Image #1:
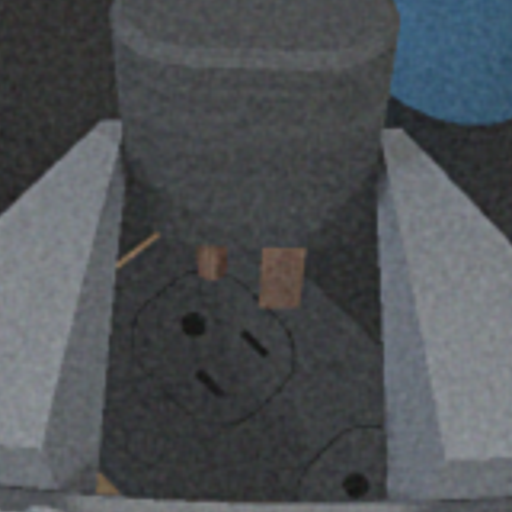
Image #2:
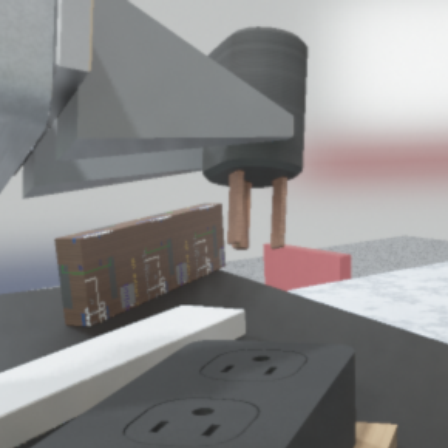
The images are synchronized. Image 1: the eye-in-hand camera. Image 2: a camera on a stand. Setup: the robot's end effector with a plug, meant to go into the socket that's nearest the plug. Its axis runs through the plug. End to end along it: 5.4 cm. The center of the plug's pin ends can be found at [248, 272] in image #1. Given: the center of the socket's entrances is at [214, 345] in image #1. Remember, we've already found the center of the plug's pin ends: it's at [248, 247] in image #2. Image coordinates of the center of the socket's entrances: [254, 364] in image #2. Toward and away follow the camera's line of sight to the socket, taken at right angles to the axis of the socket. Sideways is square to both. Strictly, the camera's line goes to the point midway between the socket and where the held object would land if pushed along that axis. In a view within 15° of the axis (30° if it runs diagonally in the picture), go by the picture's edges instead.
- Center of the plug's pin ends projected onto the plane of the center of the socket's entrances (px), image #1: [213, 344]
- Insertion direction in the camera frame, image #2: [0.03, 0.95, 0.30]

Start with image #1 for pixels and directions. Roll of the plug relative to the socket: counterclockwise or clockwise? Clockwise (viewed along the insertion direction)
Counterclockwise

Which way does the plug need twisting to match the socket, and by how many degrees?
Clockwise, 42°
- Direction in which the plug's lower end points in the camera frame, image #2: [-0.04, 1.00, 0.05]
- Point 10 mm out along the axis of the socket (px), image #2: [252, 330]
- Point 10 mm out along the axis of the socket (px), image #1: [223, 326]
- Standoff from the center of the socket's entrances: 33.5 mm

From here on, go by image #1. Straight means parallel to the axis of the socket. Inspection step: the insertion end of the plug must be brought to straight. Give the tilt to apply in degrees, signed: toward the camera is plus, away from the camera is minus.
-6°
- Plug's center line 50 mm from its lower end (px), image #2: [255, 62]

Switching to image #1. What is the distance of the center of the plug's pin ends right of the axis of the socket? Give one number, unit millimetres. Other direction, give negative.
-0.2

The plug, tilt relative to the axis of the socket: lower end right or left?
Right
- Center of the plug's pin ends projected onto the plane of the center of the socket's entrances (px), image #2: [254, 364]
